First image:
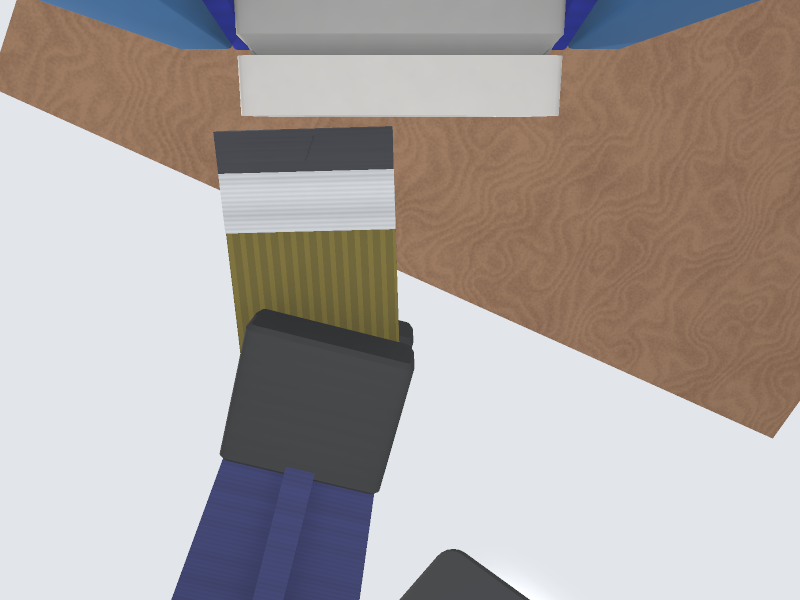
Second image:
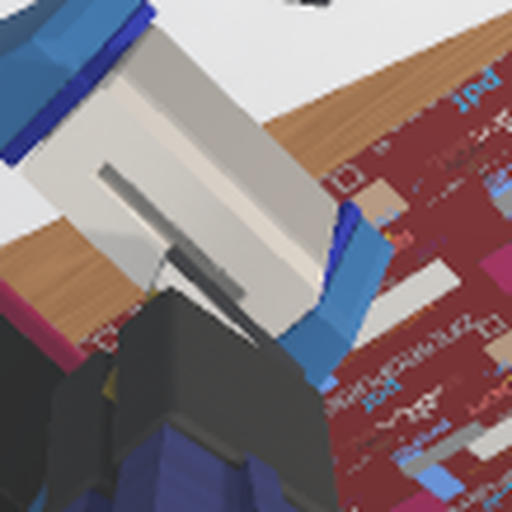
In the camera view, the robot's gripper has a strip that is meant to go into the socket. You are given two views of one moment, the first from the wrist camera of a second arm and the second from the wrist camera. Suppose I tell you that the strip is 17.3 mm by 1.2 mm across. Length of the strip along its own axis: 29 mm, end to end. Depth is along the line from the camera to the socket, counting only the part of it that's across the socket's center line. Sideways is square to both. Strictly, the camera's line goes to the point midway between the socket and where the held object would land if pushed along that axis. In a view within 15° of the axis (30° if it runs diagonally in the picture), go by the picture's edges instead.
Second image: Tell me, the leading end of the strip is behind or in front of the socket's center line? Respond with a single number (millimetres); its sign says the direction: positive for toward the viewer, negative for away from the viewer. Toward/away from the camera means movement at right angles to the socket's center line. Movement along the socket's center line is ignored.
-4

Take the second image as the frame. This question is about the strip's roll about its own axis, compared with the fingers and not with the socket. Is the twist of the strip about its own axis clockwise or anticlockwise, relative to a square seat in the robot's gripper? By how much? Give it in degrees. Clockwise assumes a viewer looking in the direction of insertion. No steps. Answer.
0 deg

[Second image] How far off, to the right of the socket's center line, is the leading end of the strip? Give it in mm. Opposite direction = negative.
8

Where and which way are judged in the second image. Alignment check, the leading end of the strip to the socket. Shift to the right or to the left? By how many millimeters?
left, 8 mm

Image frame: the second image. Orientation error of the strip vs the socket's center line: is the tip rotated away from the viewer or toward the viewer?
away
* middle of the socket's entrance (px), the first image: (400, 116)
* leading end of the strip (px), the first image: (303, 129)
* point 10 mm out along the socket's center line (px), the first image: (400, 218)
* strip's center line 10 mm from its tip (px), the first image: (311, 230)
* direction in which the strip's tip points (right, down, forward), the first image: [-0.03, -0.94, -0.33]
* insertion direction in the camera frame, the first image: [0.00, -0.96, -0.27]
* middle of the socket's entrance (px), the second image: (169, 235)
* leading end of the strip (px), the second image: (236, 311)
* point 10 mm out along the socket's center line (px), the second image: (148, 282)
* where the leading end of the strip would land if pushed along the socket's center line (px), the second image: (238, 305)
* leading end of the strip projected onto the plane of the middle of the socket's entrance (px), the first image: (302, 116)
